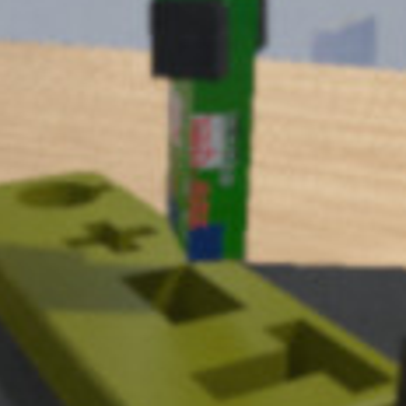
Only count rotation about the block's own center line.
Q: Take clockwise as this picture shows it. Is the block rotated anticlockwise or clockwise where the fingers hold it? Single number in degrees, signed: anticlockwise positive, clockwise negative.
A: 29

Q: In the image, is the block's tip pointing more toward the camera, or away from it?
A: Away

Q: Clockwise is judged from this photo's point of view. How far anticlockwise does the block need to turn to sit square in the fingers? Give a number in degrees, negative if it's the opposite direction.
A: -29

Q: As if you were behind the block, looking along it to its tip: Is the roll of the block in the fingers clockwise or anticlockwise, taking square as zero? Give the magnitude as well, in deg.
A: Anticlockwise, 29°

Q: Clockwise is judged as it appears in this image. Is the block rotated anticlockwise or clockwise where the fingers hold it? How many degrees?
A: Anticlockwise, 29°
